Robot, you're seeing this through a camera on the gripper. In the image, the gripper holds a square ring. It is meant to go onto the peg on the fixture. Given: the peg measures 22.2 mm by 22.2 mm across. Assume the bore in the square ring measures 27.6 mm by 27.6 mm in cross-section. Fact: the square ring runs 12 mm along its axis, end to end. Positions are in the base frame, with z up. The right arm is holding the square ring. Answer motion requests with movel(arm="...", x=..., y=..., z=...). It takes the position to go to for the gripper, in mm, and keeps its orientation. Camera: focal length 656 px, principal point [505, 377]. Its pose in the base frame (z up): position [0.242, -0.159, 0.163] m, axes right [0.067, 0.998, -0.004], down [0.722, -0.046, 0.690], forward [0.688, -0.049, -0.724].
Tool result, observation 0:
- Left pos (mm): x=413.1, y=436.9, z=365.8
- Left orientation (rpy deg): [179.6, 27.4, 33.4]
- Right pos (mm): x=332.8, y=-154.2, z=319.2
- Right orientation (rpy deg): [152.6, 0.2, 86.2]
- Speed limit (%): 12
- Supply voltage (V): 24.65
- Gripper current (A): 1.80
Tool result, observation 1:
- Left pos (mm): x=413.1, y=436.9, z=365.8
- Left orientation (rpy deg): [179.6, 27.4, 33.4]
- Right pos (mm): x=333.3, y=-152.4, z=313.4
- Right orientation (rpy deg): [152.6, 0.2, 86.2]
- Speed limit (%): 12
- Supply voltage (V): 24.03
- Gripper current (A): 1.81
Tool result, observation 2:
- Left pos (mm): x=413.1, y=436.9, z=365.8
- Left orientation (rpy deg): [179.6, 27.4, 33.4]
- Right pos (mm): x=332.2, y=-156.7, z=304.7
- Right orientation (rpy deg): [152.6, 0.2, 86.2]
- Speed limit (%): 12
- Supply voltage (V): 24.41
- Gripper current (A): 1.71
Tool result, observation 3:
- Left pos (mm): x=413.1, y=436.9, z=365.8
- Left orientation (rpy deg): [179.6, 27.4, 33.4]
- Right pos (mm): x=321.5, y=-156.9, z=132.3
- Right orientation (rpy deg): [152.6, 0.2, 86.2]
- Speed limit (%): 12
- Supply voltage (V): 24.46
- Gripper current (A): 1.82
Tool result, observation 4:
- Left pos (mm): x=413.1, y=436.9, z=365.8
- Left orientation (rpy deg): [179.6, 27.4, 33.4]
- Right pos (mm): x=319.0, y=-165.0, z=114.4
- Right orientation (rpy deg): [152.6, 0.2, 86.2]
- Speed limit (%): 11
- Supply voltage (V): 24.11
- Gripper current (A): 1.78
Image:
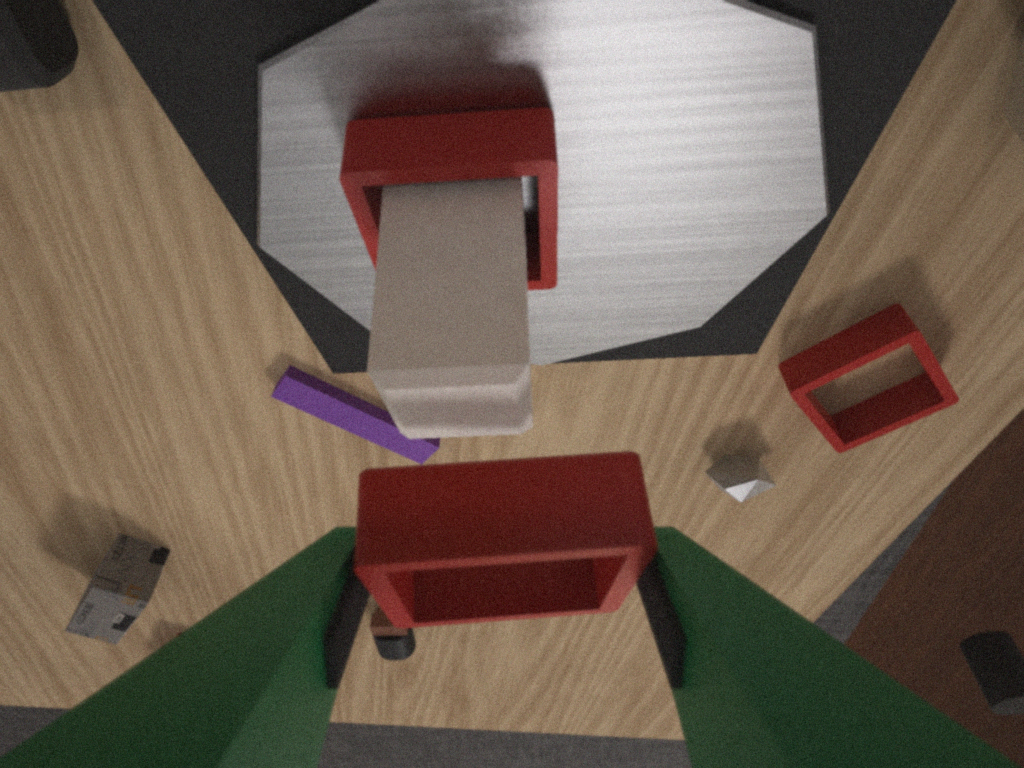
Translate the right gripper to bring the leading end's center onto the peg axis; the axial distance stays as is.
movel(arm="right", x=319.0, y=-171.3, z=114.4)

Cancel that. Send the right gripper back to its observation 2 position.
movel(arm="right", x=332.2, y=-156.7, z=304.7)

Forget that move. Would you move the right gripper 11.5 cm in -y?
movel(arm="right", x=319.0, y=-280.0, z=114.4)

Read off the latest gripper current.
1.78 A
